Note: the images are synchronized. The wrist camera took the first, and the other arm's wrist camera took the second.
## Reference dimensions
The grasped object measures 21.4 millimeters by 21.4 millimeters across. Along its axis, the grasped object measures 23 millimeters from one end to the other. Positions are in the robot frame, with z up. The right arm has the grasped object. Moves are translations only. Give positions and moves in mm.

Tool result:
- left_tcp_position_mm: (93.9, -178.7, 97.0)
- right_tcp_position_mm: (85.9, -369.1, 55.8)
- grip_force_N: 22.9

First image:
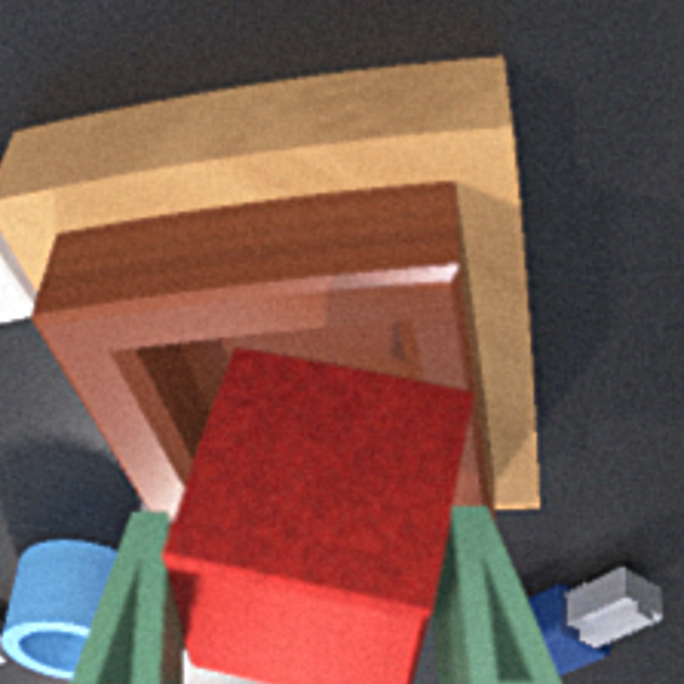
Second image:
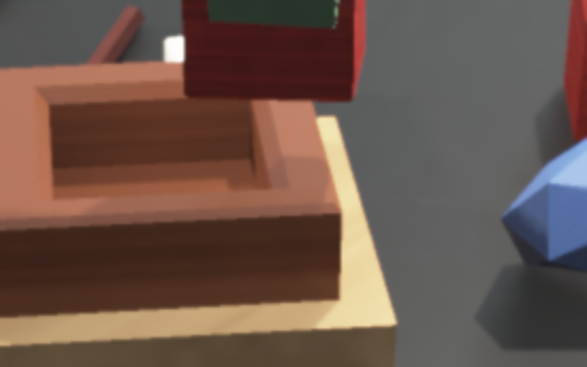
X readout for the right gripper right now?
85.9 mm
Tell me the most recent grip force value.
22.9 N
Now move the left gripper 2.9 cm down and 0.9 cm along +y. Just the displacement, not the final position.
(0.0, 9.0, -29.0)
